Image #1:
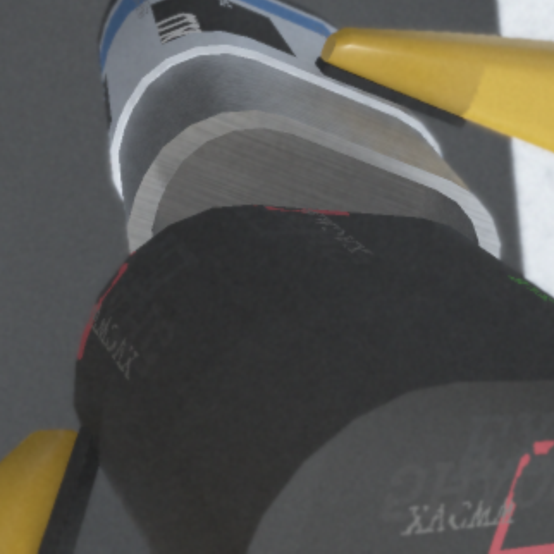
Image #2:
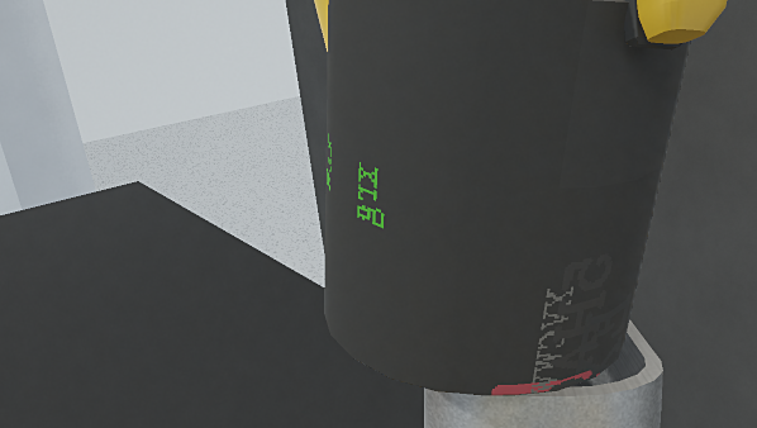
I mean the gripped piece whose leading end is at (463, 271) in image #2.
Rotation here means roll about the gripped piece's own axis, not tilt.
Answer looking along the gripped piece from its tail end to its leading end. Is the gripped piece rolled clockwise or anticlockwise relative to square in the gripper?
clockwise
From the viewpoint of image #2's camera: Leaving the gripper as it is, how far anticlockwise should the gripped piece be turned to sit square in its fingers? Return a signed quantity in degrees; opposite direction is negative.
18
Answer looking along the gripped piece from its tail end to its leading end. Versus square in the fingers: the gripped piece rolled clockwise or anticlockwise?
clockwise
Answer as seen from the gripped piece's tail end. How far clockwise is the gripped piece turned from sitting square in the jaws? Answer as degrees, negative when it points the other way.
18
